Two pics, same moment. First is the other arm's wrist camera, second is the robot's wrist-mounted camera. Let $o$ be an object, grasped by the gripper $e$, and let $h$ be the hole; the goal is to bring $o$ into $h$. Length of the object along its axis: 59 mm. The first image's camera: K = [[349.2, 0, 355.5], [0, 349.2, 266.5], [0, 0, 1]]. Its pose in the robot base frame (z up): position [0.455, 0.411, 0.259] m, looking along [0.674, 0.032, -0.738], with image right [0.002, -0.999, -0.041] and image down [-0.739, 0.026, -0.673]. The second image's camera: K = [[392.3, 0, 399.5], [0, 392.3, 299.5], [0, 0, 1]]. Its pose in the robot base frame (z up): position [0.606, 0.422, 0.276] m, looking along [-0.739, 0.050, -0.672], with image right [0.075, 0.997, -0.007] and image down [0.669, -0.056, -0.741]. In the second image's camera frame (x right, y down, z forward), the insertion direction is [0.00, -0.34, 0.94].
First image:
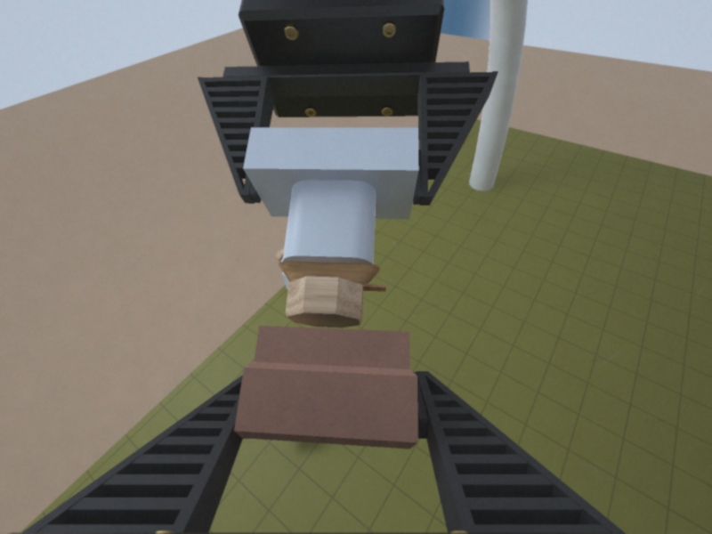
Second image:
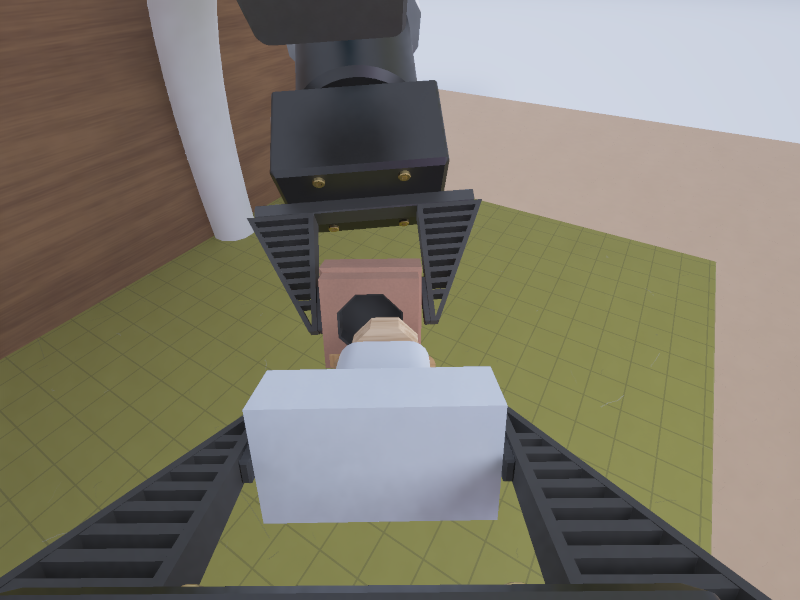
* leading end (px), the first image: (324, 321)
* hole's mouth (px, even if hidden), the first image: (341, 339)
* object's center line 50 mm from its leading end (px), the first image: (336, 178)
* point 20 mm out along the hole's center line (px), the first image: (345, 272)
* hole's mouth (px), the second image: (370, 325)
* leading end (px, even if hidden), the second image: (386, 344)
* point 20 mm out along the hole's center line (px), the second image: (365, 350)
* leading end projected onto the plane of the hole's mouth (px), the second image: (386, 337)
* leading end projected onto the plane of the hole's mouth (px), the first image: (323, 341)
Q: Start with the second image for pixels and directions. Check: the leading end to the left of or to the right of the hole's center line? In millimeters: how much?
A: right, 6 mm
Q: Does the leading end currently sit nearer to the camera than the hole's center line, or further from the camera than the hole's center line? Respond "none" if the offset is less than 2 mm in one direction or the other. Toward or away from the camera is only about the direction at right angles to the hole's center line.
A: further
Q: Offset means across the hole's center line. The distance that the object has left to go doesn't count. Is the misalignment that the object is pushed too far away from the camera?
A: Yes
